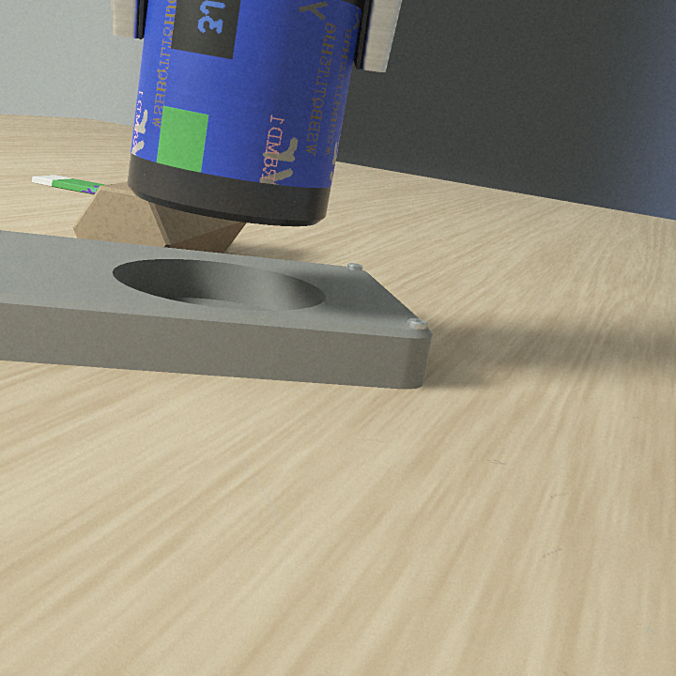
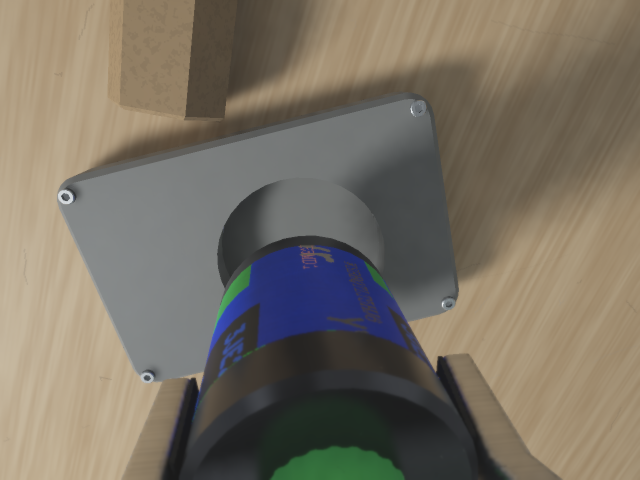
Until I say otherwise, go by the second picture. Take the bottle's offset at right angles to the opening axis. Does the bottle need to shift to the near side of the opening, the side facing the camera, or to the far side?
near
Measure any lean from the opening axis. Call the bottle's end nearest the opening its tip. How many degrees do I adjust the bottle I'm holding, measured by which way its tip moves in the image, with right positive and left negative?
1.8°
